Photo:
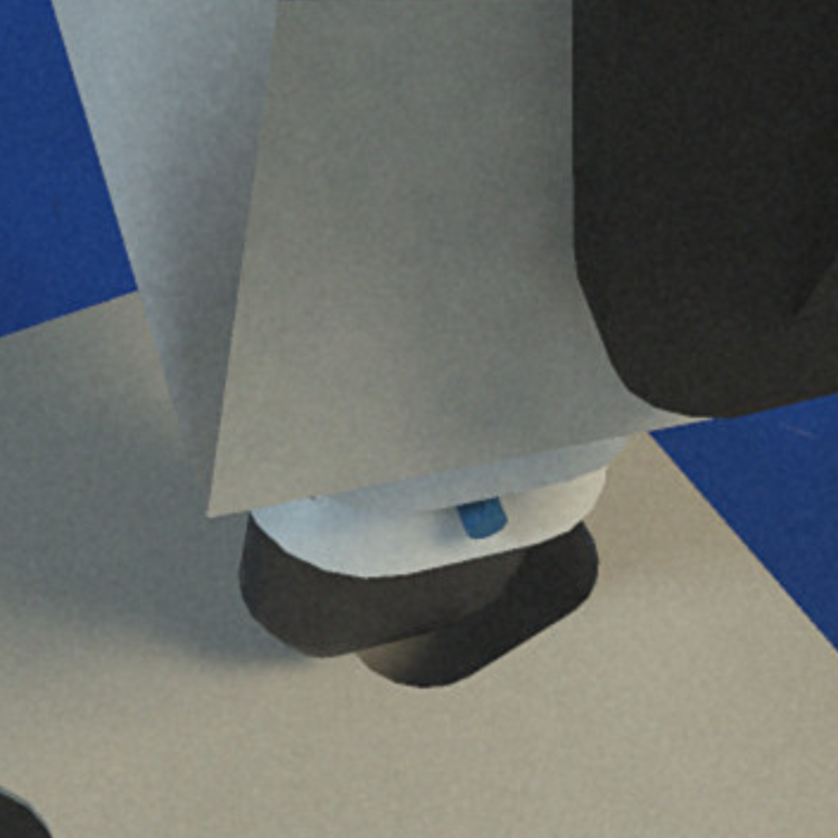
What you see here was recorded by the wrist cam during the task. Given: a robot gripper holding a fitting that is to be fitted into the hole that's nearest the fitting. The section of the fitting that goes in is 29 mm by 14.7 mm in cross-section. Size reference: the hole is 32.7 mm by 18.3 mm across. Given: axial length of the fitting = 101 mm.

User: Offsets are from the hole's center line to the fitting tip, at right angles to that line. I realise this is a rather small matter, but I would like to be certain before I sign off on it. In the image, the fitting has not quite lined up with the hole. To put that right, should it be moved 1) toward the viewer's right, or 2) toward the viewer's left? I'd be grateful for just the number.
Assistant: 1

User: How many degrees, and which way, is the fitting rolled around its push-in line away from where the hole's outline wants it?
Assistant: 16° clockwise.

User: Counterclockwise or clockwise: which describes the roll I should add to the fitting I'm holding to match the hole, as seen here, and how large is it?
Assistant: Counterclockwise, 16°.

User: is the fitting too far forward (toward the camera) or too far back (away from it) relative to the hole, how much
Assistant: too far forward, 9.0 mm

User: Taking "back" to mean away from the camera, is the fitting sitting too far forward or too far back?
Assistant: too far forward

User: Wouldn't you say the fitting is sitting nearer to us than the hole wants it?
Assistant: Yes
